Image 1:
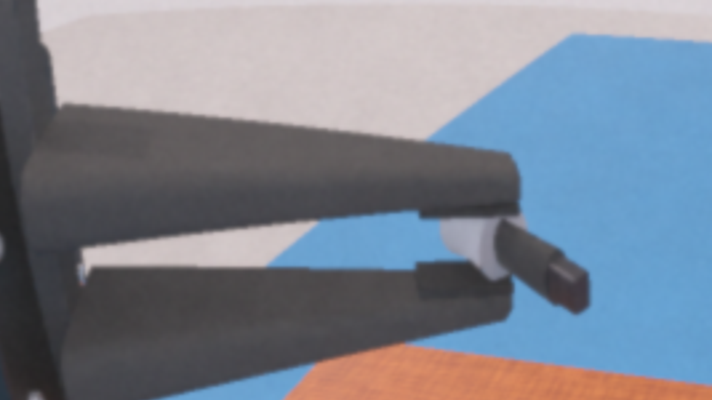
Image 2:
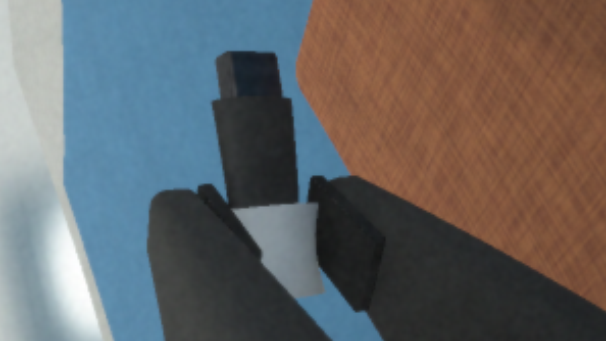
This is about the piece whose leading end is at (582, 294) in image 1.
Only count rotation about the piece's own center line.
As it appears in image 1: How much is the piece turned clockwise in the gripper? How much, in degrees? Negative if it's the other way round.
-11
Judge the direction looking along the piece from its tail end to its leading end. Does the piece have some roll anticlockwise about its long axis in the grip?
No
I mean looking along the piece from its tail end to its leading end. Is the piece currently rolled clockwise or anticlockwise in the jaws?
Clockwise
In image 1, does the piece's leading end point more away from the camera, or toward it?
Toward
